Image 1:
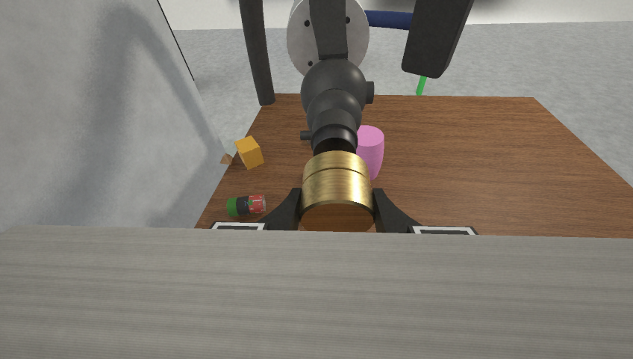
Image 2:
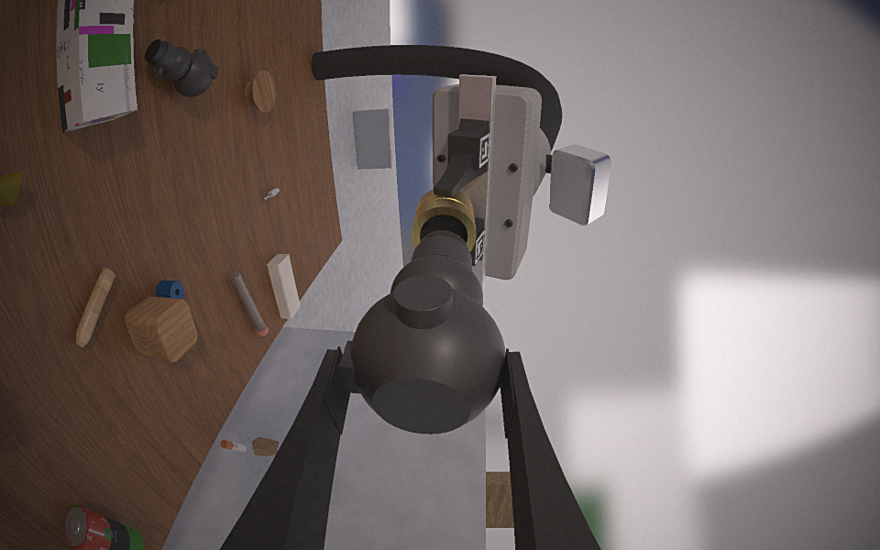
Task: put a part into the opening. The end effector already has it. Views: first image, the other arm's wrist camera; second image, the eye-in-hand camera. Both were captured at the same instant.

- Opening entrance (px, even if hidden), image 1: [335, 174]
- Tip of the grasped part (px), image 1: [334, 154]
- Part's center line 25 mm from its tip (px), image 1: [333, 124]
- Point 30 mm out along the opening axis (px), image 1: [334, 131]
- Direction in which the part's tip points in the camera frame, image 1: [-0.05, 0.74, -0.67]
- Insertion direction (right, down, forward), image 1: [-0.04, 0.77, -0.63]
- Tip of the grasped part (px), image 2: [443, 251]
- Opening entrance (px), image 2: [443, 236]
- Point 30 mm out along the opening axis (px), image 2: [442, 275]
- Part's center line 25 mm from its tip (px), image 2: [438, 287]
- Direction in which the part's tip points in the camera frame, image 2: [0.05, -0.56, 0.82]
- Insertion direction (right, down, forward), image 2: [0.00, -0.57, 0.82]
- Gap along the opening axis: 12.5 mm
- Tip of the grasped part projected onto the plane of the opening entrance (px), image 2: [444, 237]
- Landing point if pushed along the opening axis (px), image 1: [334, 174]
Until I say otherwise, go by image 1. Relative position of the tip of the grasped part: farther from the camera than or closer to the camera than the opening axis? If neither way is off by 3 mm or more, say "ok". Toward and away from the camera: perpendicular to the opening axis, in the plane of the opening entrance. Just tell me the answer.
ok
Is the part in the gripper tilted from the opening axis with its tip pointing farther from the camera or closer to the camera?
Closer
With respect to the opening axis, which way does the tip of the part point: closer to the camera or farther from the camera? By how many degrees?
3° closer
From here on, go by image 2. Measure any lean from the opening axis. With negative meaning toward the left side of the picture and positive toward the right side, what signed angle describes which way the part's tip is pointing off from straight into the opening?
+3°
